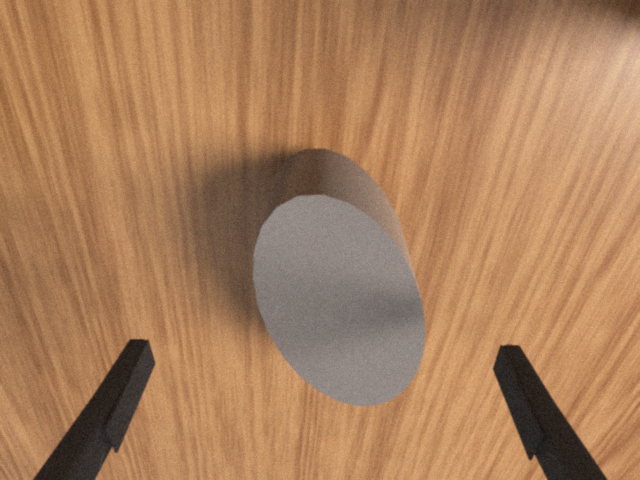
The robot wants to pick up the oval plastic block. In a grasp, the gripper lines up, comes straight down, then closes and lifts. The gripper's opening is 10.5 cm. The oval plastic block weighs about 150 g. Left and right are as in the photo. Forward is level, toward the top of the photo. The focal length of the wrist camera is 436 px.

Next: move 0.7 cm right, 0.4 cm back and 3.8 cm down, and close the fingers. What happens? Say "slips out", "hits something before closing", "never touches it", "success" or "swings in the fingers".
success
